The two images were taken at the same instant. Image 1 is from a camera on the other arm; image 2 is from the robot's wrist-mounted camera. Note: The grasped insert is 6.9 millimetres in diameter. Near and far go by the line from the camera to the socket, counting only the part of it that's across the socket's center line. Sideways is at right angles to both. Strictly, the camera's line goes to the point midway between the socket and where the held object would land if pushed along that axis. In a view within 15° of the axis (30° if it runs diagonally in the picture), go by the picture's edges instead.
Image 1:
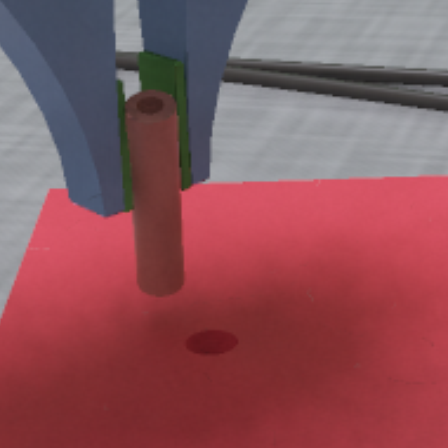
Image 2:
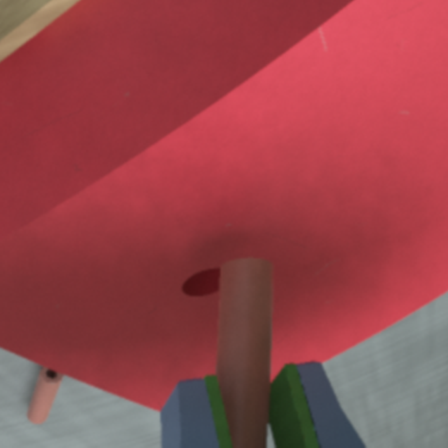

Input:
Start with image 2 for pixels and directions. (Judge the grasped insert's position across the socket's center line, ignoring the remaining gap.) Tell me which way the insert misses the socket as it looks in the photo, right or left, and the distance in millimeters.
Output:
Right, 5.8 millimeters

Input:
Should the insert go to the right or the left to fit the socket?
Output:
It should go to the left.

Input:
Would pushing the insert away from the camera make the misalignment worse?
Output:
No

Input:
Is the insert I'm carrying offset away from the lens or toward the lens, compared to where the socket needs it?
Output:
It's offset toward the lens.

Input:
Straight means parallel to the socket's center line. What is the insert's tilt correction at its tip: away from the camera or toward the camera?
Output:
The tip needs 10° away from the camera.

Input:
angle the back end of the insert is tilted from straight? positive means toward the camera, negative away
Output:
-10°
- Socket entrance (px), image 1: x=211, y=342
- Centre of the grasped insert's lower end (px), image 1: x=160, y=279
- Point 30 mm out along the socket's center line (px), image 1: x=198, y=138
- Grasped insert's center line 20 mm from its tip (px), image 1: x=154, y=173
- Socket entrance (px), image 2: x=206, y=282
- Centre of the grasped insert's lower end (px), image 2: x=246, y=267
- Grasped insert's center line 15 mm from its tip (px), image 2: x=242, y=381
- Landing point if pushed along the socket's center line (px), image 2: x=236, y=233
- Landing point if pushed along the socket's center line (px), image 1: x=163, y=314
